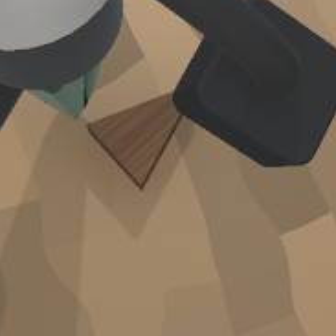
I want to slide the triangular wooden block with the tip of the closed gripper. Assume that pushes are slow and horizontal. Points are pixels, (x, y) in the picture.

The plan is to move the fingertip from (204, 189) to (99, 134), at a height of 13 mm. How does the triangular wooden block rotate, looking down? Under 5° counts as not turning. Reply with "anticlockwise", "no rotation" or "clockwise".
clockwise
